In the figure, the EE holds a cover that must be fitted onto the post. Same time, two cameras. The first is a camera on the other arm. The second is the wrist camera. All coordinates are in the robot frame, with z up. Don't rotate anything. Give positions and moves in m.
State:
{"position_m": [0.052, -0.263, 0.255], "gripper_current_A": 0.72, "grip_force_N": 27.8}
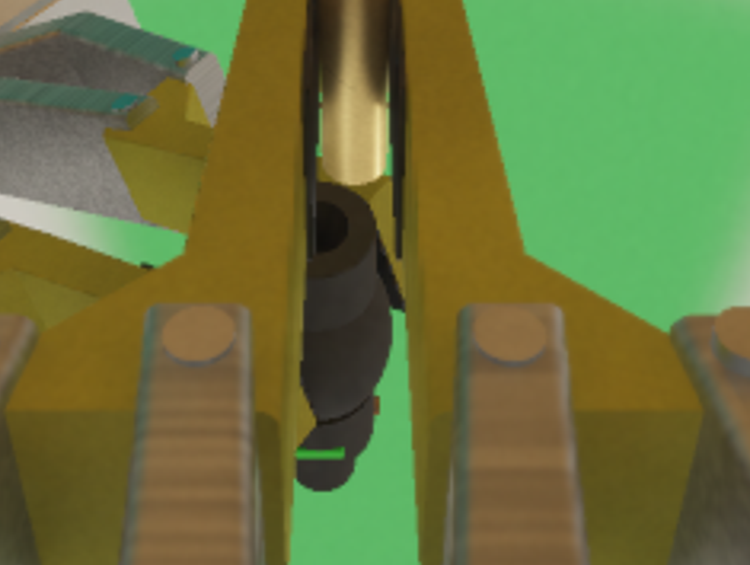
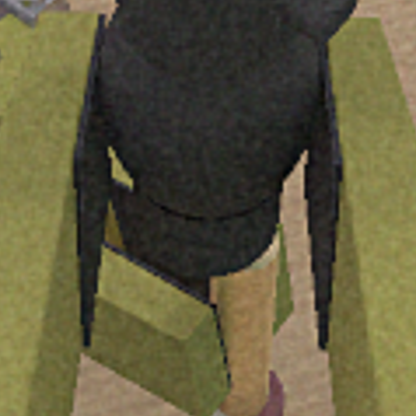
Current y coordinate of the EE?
-0.263
